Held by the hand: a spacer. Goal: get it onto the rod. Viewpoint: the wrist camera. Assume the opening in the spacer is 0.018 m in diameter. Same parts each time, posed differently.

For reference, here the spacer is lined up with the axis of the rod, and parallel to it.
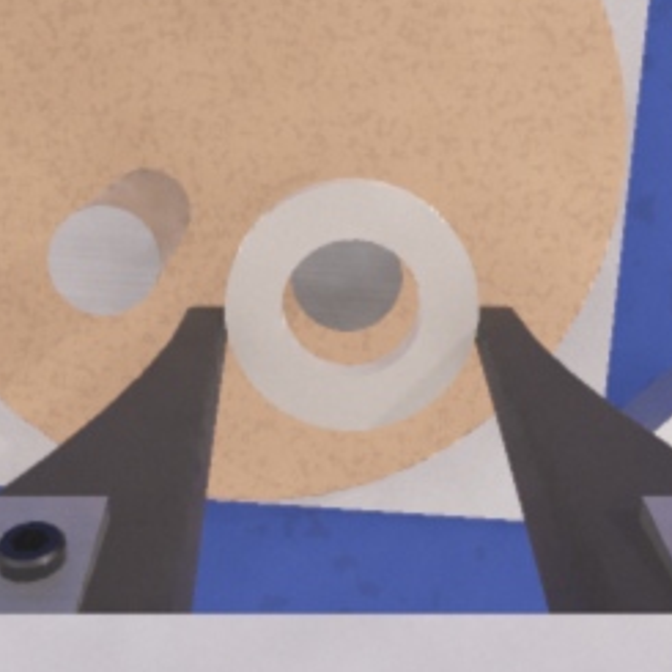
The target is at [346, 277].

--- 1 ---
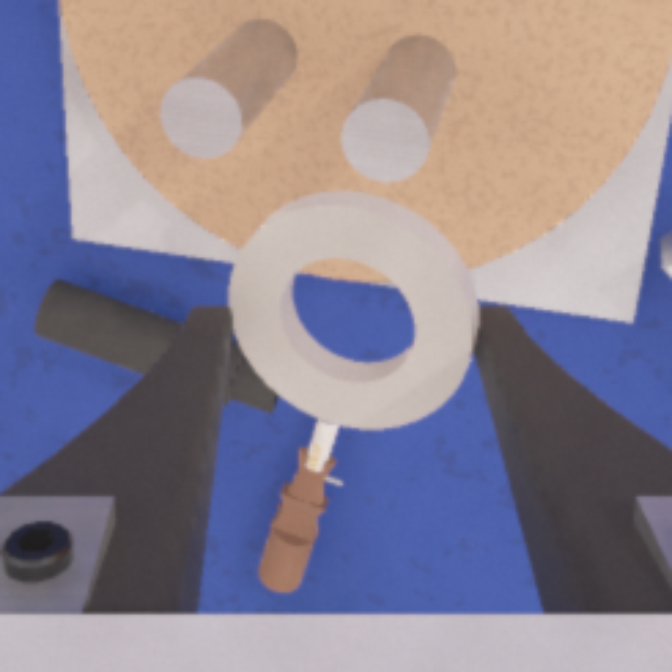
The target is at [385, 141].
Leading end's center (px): [357, 303]
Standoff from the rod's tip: 58 mm

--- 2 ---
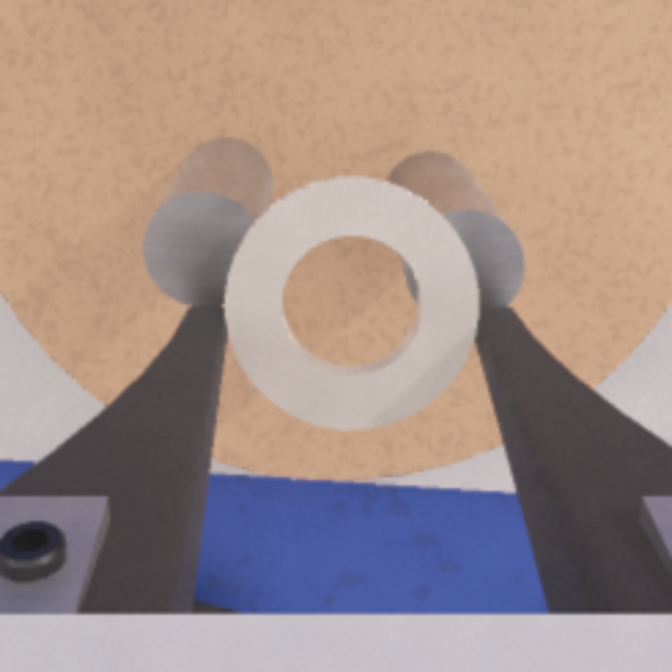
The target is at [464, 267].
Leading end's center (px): [350, 298]
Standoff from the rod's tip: 2 mm

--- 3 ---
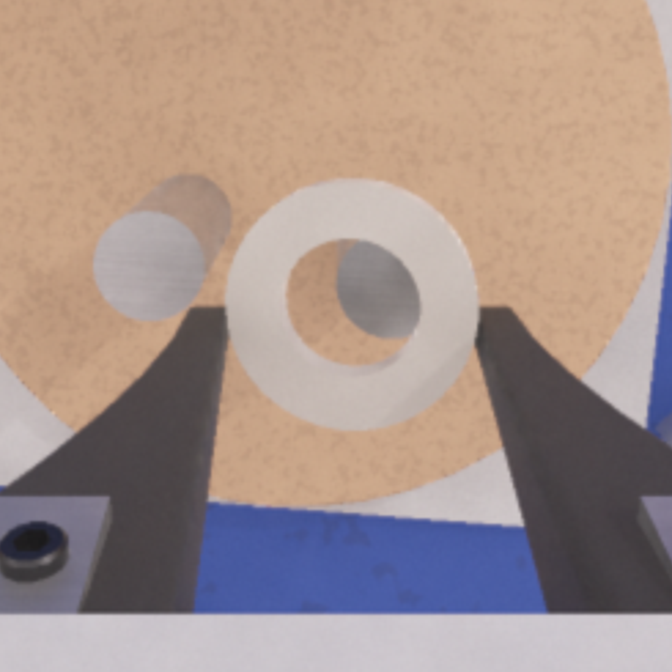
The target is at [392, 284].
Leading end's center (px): [353, 299]

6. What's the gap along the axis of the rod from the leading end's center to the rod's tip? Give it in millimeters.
Unclear when looking along the axis: roughly 0 to 17 mm. A side view would settle it.

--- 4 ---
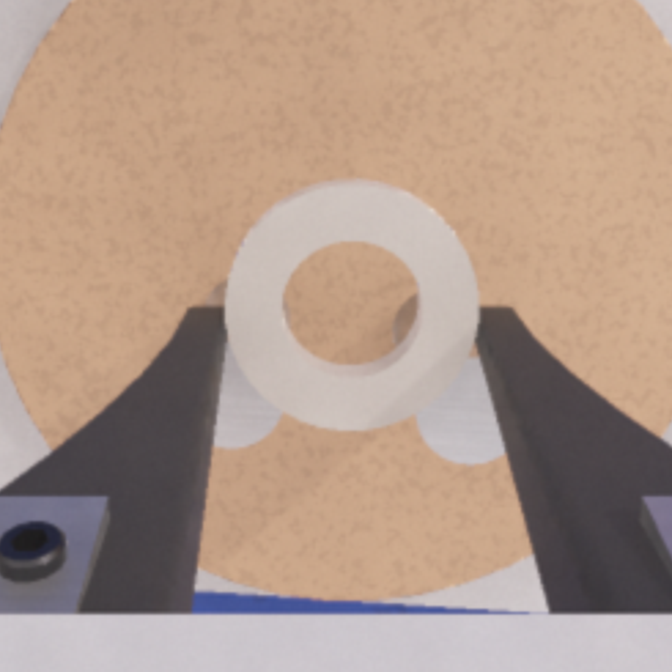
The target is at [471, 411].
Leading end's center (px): [350, 299]
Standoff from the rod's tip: 11 mm

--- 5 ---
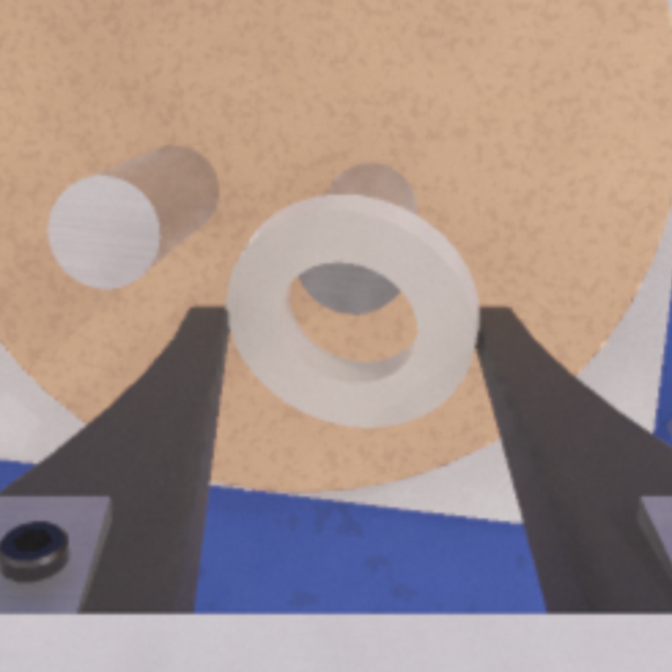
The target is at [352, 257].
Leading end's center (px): [355, 304]

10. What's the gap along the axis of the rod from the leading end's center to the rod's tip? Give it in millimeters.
Unclear when looking along the axis: roughly 0 to 11 mm. A side view would settle it.

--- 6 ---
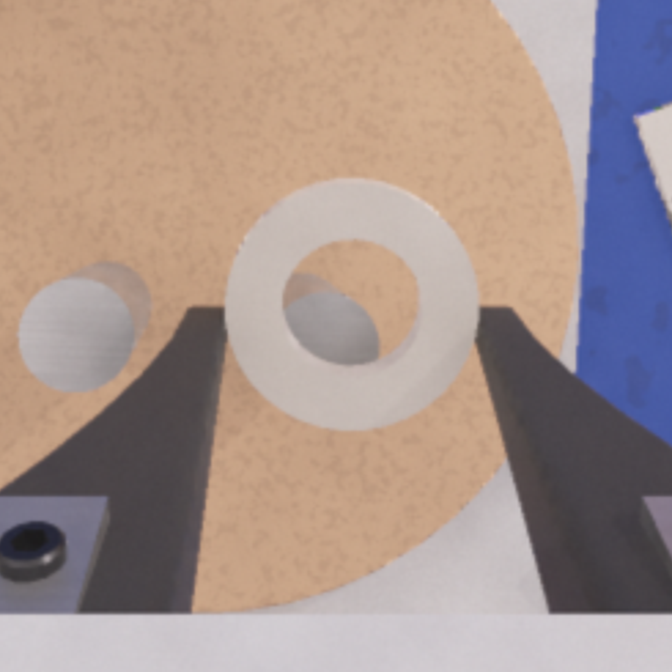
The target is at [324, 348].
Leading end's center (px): [350, 299]

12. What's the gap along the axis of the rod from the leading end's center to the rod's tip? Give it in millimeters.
Unclear when looking along the axis: roughly 1 to 17 mm. A side view would settle it.

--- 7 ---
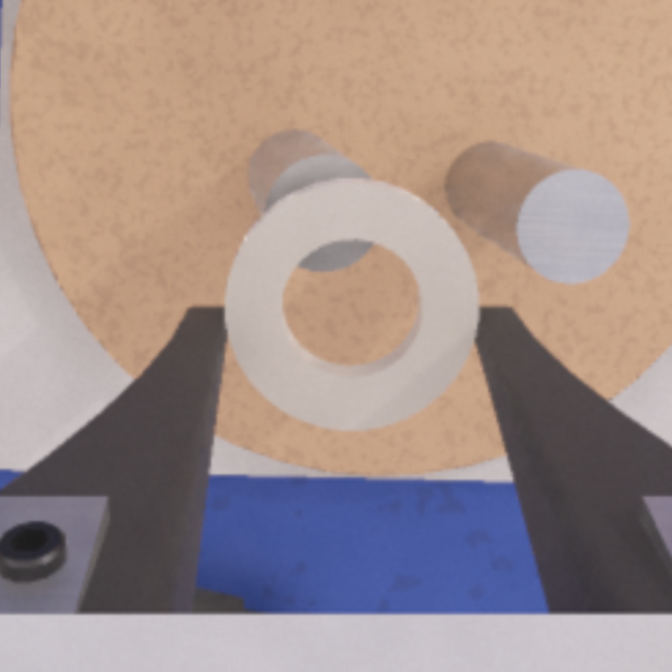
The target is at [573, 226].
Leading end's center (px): [350, 299]
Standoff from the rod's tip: 5 mm
